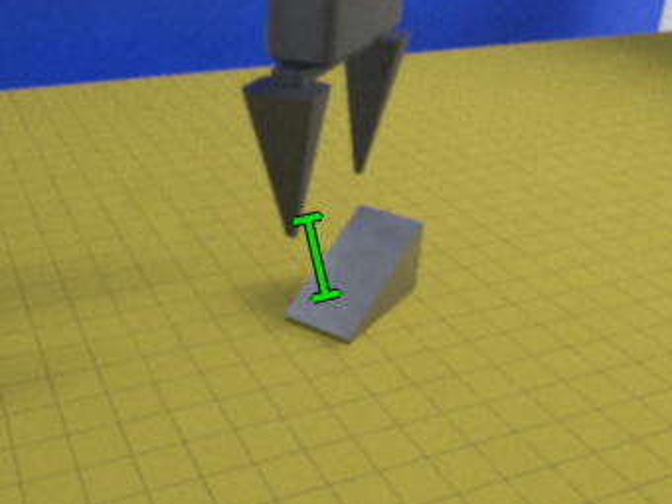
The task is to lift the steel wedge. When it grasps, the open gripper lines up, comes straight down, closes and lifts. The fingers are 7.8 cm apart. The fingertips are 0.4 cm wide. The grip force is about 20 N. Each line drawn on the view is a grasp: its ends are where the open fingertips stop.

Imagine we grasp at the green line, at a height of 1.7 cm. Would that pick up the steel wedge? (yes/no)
no
